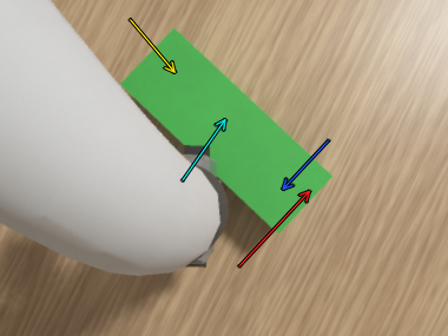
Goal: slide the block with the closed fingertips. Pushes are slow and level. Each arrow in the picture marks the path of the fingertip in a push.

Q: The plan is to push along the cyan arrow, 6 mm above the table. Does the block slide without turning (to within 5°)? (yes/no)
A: no
